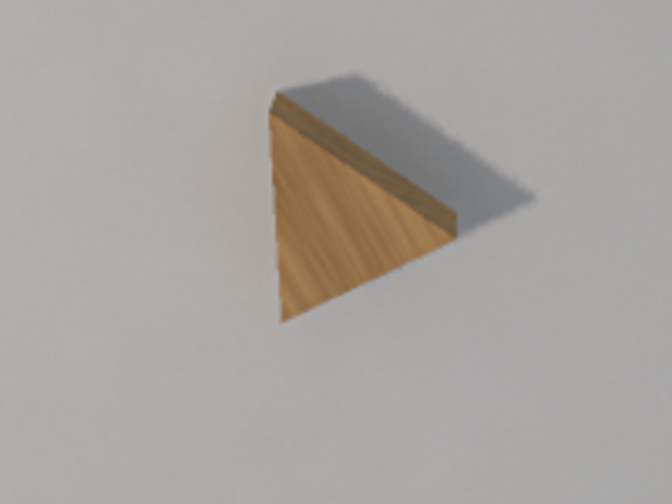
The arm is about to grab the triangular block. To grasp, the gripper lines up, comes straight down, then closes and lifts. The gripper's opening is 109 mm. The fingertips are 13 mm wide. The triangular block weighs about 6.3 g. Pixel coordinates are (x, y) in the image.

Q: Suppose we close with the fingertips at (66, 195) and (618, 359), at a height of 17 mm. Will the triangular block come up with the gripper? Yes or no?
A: No
